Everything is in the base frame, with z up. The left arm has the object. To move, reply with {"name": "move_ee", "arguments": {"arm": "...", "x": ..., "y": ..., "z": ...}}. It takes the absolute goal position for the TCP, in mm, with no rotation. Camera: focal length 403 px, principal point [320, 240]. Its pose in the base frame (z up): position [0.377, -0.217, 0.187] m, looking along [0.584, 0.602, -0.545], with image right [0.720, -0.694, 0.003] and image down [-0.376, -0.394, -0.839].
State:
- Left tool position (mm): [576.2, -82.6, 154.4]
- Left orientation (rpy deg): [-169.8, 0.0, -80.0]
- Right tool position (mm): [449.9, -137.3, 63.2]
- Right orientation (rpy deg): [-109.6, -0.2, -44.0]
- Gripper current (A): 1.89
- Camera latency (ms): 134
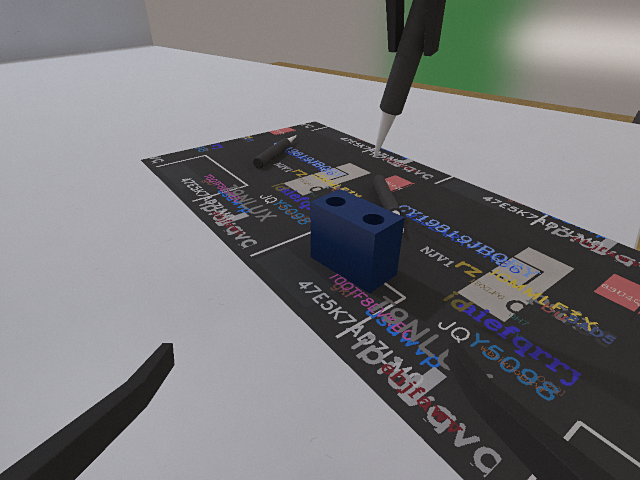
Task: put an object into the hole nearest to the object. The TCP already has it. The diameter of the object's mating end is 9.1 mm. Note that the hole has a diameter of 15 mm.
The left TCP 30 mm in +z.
{"name": "move_ee", "arguments": {"arm": "left", "x": 576.2, "y": -82.6, "z": 184.4}}
